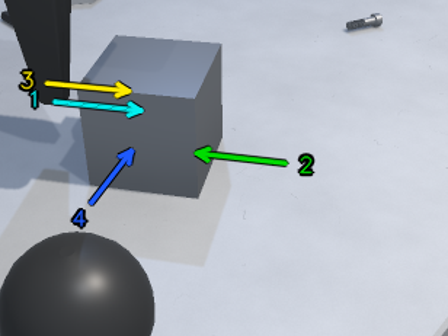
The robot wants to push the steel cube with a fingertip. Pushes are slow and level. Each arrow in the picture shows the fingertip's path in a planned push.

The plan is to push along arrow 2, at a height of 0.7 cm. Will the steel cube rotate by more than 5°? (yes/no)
no
